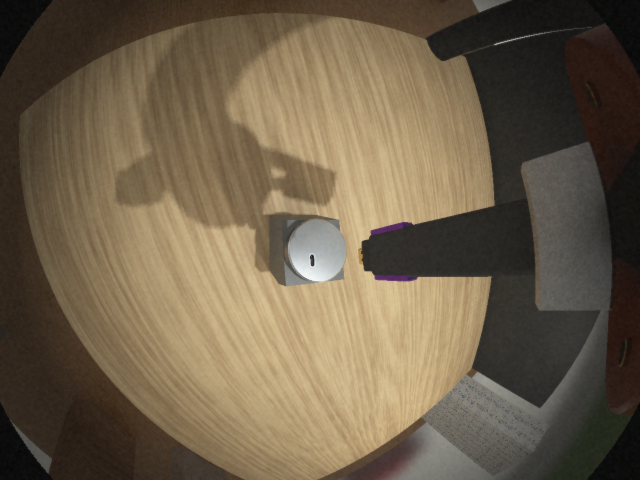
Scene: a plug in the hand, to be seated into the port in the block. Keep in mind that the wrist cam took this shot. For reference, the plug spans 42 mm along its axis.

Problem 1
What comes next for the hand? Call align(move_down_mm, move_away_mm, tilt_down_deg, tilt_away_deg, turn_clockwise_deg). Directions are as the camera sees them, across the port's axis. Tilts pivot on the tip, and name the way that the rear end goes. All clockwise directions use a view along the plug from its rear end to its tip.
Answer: align(0.1, -0.1, 0, 0, 0)
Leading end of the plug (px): [360, 256]
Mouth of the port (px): [312, 260]
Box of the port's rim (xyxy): [310, 254, 314, 266]
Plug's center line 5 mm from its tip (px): [366, 255]
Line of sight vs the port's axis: 22°
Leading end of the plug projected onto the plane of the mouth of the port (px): [312, 260]
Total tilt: 0°
